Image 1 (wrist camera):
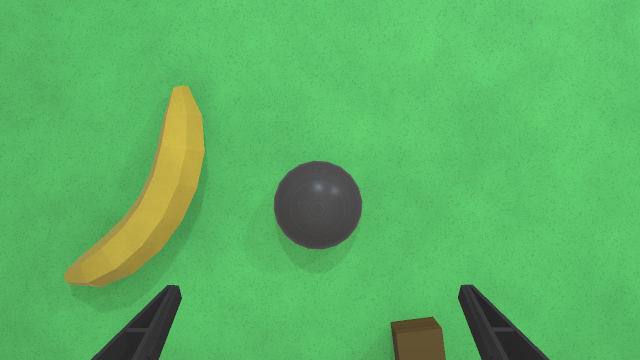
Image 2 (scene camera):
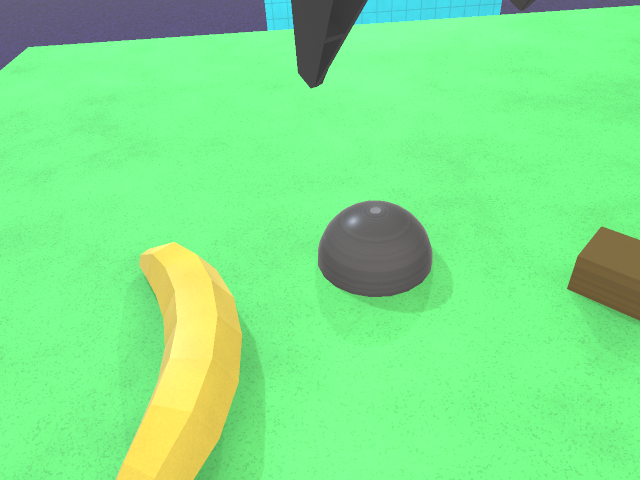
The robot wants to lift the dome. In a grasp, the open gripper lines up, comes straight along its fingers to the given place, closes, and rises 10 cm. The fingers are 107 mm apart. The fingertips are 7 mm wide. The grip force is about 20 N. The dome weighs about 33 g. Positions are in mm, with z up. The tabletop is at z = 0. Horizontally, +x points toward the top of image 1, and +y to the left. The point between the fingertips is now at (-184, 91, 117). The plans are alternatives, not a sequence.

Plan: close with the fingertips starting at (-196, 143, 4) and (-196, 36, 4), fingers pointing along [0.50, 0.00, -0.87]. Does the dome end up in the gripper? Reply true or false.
false

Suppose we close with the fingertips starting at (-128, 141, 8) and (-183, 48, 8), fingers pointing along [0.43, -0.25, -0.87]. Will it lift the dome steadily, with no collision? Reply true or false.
true

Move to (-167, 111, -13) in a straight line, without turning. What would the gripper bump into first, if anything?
The table
